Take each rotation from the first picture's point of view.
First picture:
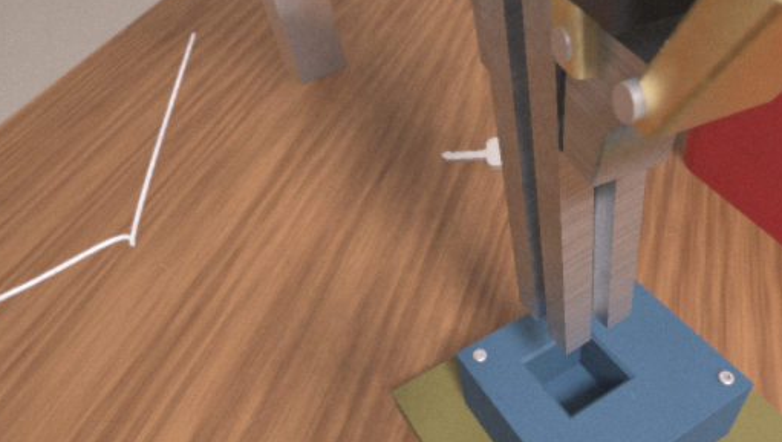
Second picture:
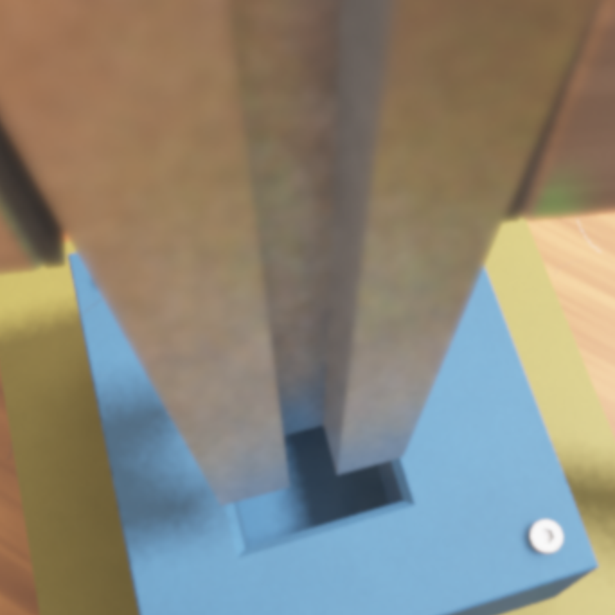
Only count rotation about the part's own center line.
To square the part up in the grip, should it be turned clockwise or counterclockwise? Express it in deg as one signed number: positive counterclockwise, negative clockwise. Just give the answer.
-8.5

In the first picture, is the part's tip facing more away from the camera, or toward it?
away
